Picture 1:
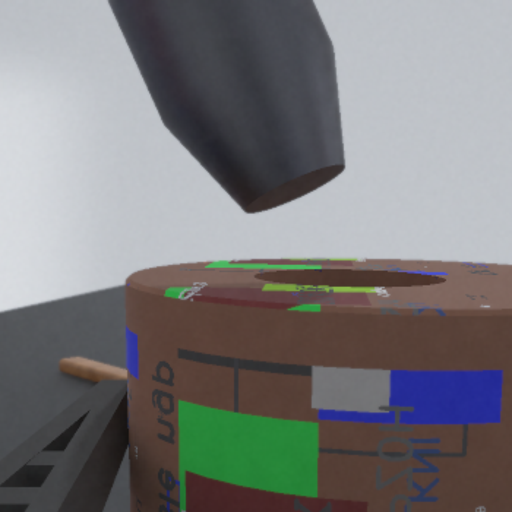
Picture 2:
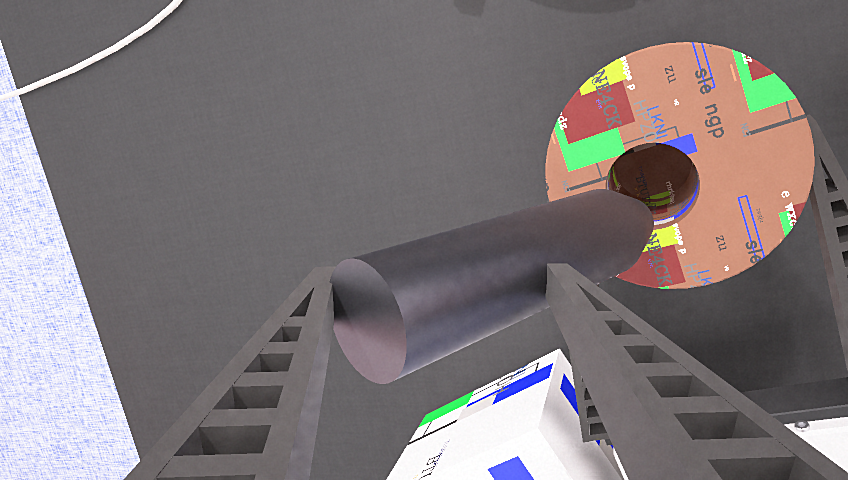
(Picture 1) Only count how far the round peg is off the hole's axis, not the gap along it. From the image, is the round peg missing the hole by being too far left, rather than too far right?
Yes

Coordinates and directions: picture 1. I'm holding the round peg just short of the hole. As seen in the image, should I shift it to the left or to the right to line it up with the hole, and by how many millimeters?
To the right, 8 mm

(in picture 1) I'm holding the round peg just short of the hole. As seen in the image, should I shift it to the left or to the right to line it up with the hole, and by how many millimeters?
To the right, 8 mm

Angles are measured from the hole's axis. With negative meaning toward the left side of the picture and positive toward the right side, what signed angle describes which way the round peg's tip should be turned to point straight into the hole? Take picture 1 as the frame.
-25°

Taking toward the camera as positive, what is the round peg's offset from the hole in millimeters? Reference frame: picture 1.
6 mm

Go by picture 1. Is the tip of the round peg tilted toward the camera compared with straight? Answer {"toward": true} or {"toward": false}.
{"toward": true}

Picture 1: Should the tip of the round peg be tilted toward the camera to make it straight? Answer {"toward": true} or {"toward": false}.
{"toward": false}
